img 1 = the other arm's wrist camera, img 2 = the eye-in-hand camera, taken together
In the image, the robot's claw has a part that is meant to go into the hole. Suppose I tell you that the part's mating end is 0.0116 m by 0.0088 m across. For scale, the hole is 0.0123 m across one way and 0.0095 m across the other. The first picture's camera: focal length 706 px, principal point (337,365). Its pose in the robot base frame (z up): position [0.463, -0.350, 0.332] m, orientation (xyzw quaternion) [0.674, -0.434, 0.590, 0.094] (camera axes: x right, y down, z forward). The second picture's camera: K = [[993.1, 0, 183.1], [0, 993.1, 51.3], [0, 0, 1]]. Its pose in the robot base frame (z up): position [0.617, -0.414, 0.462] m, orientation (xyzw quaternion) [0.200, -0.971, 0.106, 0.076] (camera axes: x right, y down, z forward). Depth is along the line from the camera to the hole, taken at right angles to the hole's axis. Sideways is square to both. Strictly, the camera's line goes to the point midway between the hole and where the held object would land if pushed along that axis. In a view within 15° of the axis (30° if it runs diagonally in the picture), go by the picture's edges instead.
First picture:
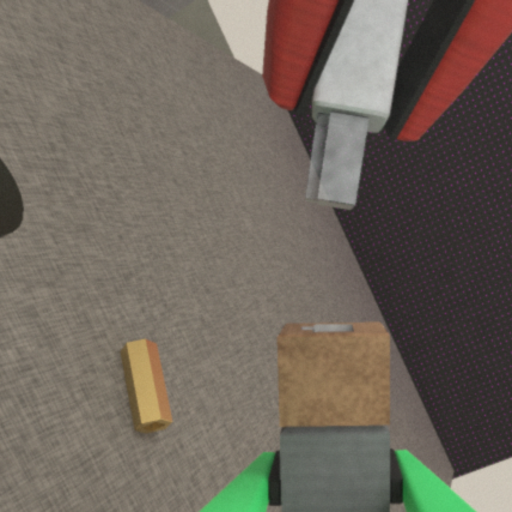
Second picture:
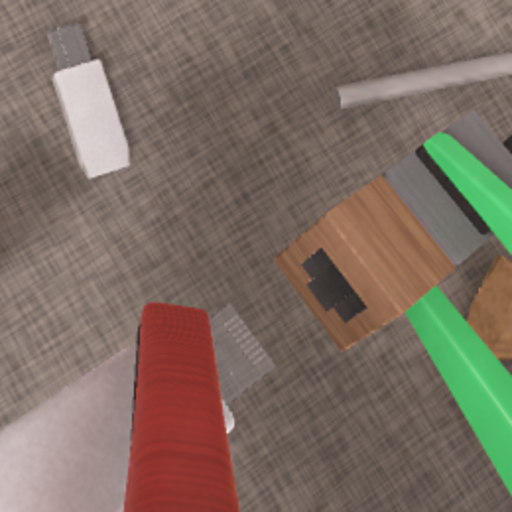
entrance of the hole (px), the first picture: (333,327)
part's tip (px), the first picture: (335,205)
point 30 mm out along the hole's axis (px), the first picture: (330,158)
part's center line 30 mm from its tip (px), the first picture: (361,31)
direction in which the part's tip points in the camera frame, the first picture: [-0.16, 0.98, 0.15]
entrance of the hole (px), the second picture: (333,285)
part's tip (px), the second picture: (242,343)
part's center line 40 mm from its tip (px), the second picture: (54,483)
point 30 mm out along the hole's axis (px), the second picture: (211,380)
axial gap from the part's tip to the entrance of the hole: 22 mm
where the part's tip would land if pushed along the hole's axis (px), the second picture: (329,276)
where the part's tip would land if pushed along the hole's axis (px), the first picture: (336,326)
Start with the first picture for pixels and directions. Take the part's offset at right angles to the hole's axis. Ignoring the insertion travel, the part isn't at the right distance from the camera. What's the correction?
Bring it closer to the camera.
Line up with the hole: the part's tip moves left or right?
left
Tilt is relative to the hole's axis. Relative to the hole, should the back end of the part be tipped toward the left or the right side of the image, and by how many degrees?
Toward the left side, 9.7 degrees
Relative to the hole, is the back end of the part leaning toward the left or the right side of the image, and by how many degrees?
Toward the right side, 9.7 degrees
